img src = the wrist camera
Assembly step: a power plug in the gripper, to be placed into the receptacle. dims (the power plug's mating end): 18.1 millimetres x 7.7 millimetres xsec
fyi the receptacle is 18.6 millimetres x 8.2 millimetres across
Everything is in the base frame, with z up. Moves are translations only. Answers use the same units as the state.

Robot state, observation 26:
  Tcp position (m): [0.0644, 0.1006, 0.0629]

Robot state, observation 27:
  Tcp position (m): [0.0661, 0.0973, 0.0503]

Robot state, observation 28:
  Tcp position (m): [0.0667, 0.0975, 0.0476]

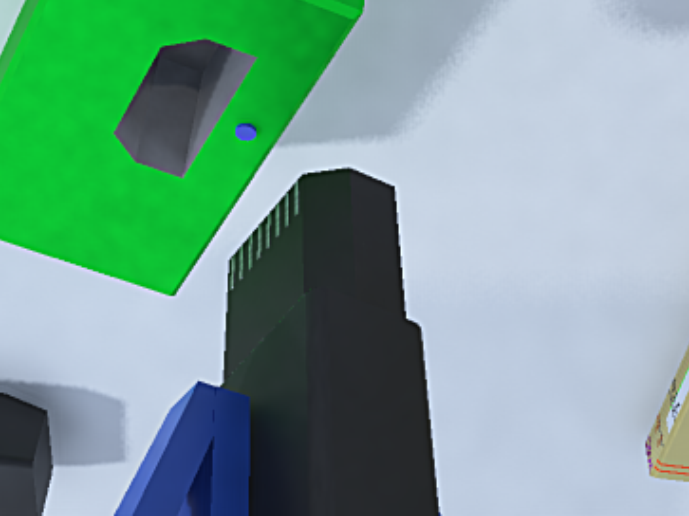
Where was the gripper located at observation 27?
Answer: [0.0661, 0.0973, 0.0503]

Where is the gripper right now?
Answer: [0.0667, 0.0975, 0.0476]

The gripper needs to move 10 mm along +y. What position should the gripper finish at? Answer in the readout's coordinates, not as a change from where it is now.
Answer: [0.0667, 0.1075, 0.0476]

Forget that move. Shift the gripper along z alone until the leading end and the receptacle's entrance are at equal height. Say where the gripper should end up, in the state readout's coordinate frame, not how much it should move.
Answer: [0.0667, 0.0975, 0.0385]
